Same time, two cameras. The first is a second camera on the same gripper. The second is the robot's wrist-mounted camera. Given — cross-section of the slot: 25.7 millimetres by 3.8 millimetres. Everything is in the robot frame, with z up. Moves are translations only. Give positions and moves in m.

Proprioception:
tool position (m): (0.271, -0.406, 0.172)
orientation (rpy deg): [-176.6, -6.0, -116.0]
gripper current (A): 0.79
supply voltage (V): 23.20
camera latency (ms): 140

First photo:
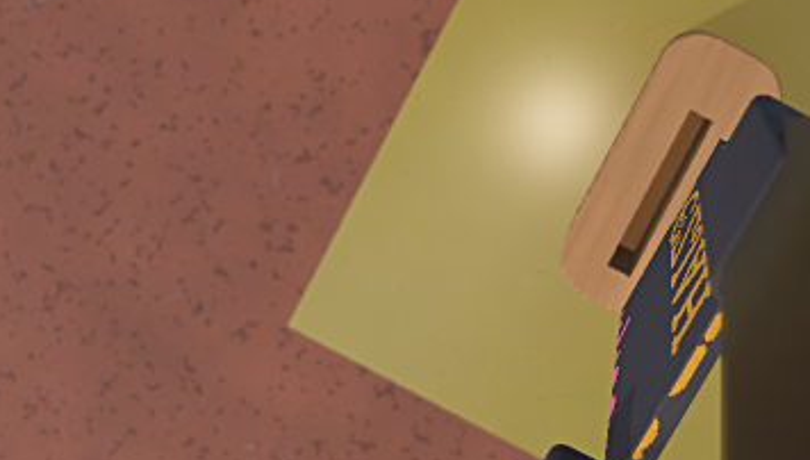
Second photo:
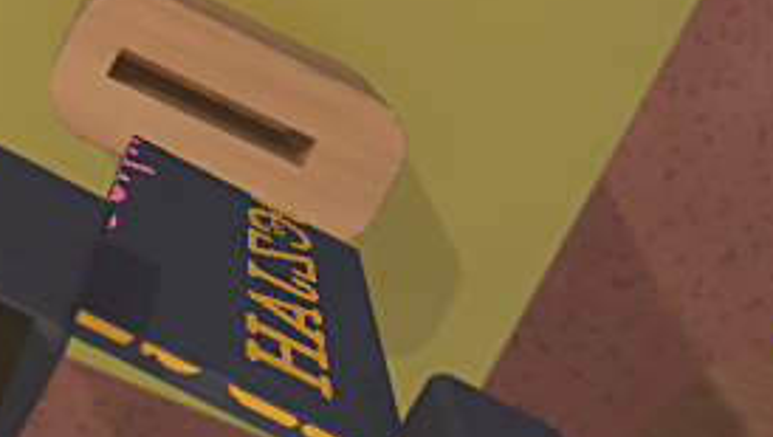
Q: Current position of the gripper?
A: (0.271, -0.406, 0.172)
